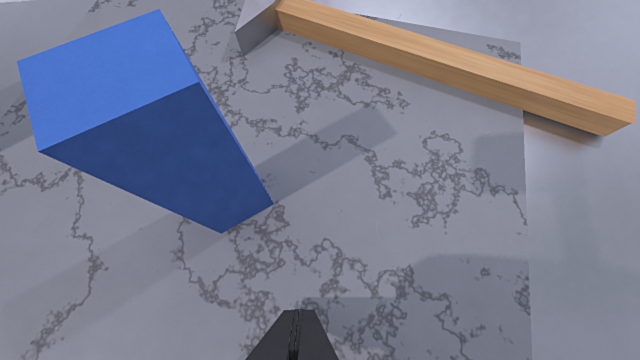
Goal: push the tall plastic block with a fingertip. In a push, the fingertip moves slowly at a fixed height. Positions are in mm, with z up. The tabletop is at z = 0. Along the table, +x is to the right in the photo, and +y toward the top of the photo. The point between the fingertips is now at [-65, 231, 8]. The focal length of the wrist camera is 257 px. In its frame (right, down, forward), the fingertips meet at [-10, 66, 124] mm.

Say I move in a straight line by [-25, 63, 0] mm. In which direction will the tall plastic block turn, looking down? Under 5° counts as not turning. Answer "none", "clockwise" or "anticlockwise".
anticlockwise

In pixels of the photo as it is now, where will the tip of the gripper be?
[258, 193]

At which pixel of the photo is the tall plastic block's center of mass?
[202, 164]

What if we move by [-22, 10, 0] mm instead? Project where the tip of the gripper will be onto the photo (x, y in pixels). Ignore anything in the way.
[255, 295]
